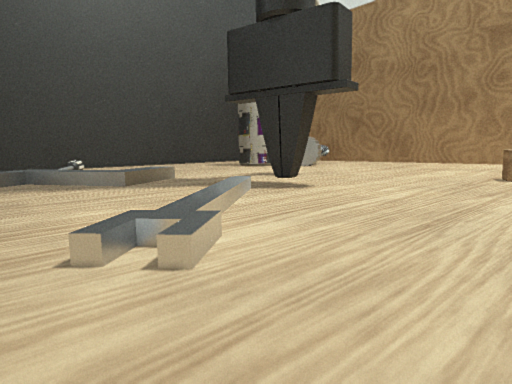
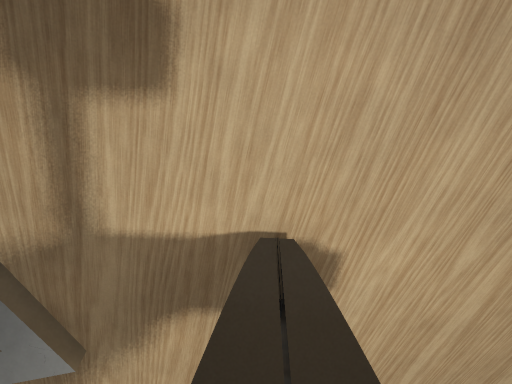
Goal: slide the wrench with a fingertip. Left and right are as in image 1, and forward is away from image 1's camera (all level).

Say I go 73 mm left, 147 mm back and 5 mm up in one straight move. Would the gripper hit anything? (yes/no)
yes
